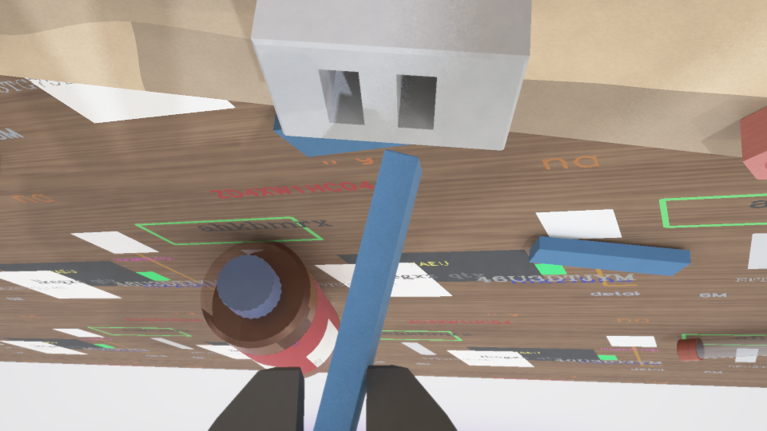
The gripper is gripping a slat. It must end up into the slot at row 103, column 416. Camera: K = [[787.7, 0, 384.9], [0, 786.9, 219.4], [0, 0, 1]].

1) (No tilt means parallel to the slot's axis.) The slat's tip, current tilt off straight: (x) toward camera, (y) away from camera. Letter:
x
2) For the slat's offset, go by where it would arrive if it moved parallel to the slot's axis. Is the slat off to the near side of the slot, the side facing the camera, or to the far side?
near
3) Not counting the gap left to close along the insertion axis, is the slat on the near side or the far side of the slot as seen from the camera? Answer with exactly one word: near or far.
near
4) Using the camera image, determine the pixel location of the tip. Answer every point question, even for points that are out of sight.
[405, 160]
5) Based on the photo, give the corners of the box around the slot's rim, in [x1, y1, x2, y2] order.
[396, 74, 437, 129]
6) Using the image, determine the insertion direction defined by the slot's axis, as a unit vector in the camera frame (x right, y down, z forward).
[0.09, -0.94, 0.33]
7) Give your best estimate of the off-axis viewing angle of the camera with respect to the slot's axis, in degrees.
62.5°
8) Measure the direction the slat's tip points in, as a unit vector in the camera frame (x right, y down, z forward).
[0.25, -0.97, 0.02]
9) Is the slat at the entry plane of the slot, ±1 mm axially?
No
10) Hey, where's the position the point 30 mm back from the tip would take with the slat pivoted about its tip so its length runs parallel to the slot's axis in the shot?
[386, 375]
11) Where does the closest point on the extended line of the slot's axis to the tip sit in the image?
[409, 180]
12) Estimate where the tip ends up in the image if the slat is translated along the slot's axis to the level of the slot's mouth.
[412, 79]
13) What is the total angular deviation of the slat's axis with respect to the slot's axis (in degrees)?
19.8°
